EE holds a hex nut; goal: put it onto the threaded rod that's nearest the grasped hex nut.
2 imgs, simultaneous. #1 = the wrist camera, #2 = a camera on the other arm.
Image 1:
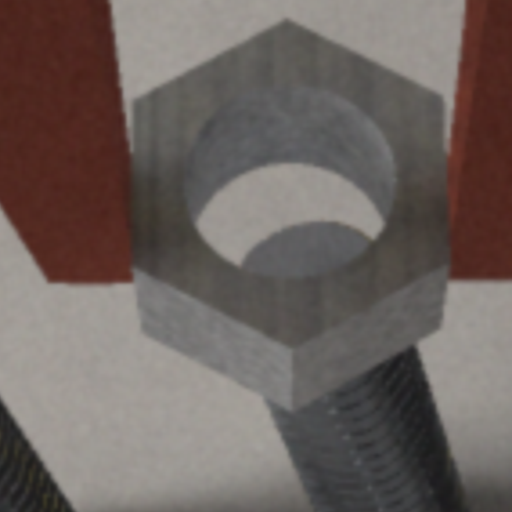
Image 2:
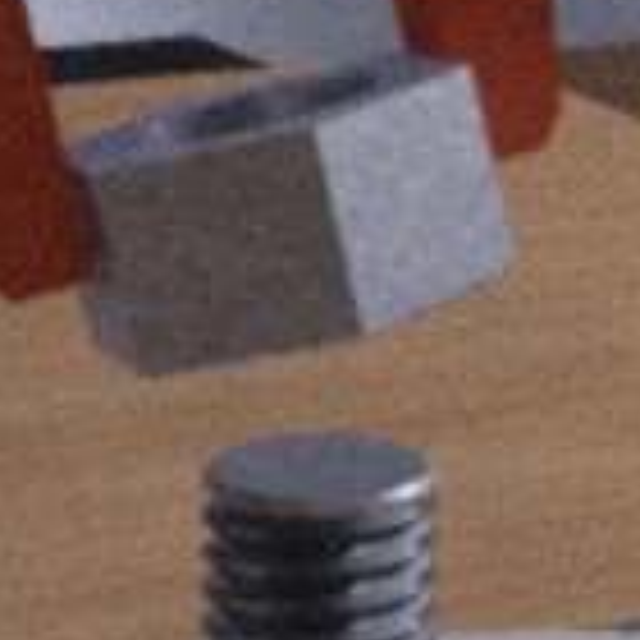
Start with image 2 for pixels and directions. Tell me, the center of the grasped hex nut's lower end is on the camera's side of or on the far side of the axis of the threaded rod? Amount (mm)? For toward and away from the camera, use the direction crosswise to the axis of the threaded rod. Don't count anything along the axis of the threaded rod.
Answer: 2 mm to the far side
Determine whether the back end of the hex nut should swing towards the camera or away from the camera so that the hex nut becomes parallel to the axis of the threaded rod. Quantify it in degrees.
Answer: 3.7 degrees towards
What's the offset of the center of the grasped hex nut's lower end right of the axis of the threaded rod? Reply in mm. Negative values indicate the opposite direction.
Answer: -1
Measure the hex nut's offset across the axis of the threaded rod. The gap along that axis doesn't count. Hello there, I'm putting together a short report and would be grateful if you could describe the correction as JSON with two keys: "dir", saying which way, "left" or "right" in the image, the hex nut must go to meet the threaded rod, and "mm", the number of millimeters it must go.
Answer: {"dir": "right", "mm": 1}
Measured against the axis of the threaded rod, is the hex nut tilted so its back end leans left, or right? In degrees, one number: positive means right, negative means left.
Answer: -13.6
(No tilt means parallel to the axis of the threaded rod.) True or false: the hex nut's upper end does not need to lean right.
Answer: false
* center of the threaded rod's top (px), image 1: (308, 290)
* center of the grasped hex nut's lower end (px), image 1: (290, 253)
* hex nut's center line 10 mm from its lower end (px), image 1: (289, 181)
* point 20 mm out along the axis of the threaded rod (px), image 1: (240, 116)
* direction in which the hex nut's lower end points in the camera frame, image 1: [-0.01, 0.29, 0.96]
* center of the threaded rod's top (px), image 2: (319, 465)
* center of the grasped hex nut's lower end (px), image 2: (301, 311)
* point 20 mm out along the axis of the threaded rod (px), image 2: (319, 65)
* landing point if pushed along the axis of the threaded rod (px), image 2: (301, 455)
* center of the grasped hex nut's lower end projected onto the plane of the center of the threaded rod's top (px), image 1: (313, 313)
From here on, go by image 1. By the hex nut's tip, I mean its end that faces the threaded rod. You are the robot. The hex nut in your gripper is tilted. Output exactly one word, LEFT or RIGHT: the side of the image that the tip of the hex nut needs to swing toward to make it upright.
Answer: RIGHT
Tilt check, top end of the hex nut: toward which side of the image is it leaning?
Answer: Right
